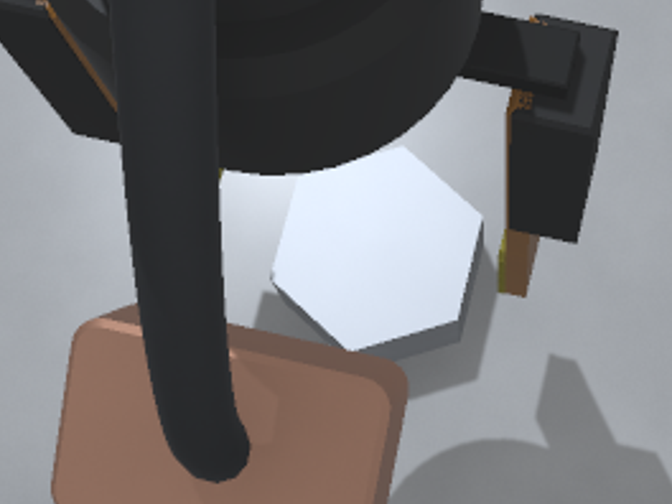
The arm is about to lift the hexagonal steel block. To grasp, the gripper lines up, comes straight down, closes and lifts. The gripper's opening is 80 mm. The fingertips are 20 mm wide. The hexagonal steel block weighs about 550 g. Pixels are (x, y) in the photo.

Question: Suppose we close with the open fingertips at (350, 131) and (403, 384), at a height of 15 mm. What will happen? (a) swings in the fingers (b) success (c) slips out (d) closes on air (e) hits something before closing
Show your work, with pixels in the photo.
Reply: Way in: clear.
The fingers overlap it by 11 mm from their tips.
Width at the pads: 56 mm
Once gripped, the pads press on it head-on.
Weight: about 550 g
Center of mass: (380, 260), 1 mm horizontally from the middle of where it's gripped
The pads can hold that.
Answer: b
